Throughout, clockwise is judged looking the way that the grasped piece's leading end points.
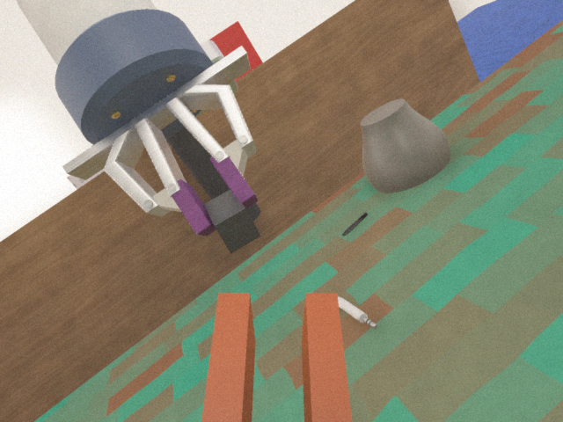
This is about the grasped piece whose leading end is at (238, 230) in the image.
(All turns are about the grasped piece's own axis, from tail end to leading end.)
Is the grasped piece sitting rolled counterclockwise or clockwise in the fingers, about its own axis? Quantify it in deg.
6.4° counterclockwise
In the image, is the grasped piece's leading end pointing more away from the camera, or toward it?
toward
